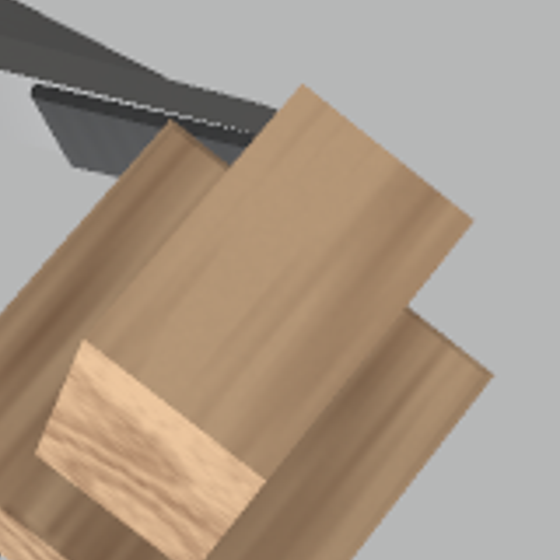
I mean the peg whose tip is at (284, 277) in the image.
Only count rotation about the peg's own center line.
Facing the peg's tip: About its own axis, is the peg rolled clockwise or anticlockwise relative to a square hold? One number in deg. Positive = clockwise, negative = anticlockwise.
19.4

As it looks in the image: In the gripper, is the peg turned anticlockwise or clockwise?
Clockwise

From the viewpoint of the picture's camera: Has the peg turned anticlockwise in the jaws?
No
